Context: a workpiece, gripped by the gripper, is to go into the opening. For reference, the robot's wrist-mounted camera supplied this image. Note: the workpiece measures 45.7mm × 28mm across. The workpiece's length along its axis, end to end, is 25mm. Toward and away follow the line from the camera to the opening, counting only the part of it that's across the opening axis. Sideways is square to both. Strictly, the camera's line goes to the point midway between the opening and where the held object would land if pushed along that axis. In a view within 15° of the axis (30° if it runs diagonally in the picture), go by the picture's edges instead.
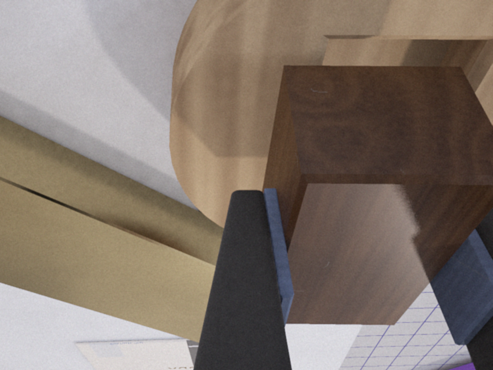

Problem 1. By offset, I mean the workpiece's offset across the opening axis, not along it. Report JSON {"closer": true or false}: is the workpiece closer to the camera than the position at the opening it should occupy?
{"closer": true}
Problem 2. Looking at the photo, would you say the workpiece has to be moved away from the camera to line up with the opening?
Yes
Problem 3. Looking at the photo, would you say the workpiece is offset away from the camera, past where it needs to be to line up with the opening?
No
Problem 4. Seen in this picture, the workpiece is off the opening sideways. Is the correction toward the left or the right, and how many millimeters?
Toward the right, 7.8 mm
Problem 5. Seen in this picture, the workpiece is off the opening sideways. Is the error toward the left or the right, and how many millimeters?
Toward the left, 7.8 mm
